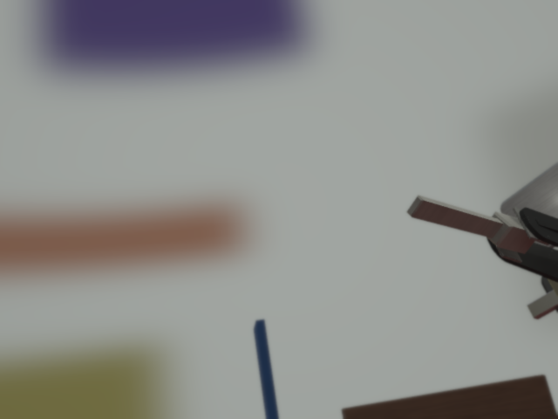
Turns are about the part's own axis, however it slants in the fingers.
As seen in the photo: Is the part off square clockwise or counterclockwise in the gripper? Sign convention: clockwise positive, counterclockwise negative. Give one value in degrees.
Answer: -18
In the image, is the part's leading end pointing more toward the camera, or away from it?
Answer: Toward
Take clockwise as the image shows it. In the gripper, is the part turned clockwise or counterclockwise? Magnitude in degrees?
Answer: Counterclockwise, 18°
